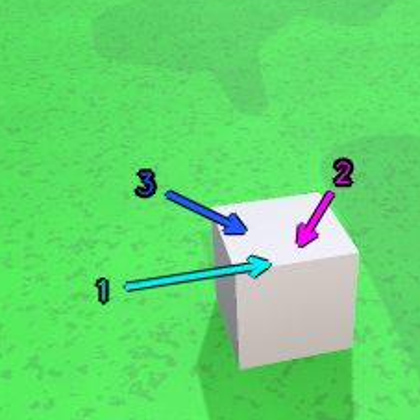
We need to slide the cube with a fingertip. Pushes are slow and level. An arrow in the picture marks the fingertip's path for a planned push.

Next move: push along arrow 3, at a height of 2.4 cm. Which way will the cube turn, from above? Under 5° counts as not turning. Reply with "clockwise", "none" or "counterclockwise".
counterclockwise
